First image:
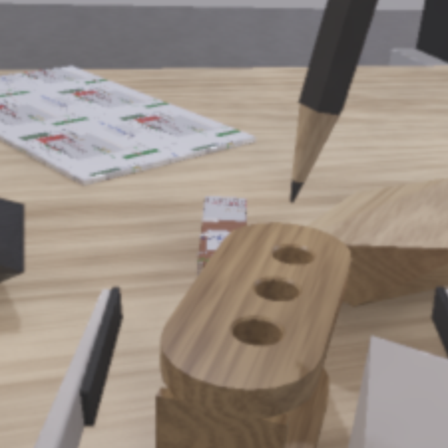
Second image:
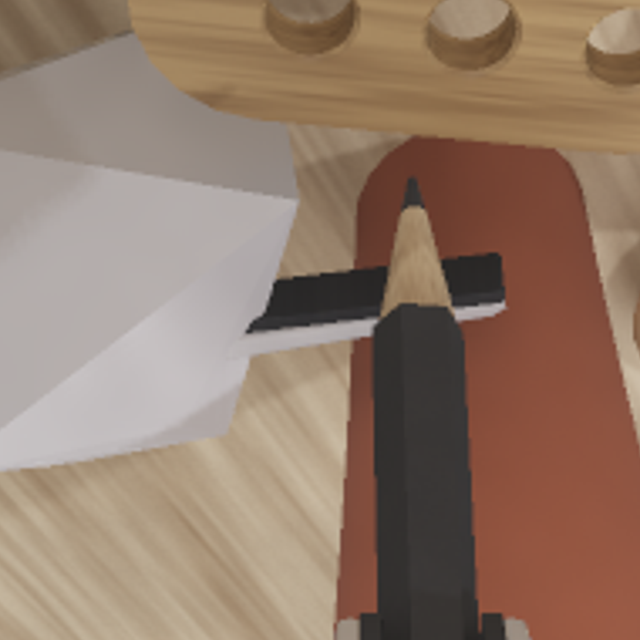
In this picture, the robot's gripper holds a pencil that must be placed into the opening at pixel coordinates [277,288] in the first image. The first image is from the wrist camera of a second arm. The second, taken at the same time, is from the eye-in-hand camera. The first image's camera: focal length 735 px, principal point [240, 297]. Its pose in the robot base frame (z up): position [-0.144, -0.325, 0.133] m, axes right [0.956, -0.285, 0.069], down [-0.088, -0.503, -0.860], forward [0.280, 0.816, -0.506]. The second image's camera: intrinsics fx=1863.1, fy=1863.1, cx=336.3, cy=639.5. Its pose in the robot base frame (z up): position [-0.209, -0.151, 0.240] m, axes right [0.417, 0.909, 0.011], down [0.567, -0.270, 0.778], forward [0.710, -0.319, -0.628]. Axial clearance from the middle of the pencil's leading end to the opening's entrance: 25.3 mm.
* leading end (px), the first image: [291, 202]
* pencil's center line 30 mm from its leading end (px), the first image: [335, 58]
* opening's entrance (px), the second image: [471, 34]
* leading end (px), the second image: [412, 179]
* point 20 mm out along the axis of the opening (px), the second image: [481, 139]
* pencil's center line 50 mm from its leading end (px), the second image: [426, 571]
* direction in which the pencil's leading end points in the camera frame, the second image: [-0.01, -0.87, 0.49]
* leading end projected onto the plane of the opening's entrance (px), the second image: [404, 45]
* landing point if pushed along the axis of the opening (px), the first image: [279, 306]
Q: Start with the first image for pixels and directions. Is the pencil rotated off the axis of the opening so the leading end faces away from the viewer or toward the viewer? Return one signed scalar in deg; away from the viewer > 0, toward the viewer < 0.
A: 0.6
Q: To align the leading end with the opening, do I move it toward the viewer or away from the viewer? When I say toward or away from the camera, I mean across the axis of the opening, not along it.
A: away
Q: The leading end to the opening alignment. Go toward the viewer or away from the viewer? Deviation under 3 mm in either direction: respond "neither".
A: away
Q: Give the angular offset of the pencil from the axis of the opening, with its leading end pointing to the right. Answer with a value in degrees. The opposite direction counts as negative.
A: -9.7
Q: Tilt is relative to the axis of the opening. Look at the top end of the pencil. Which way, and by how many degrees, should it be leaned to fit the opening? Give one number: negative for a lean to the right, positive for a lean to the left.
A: +9.7°
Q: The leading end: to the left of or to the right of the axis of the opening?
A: right
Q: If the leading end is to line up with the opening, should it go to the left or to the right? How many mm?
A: left, 1 mm
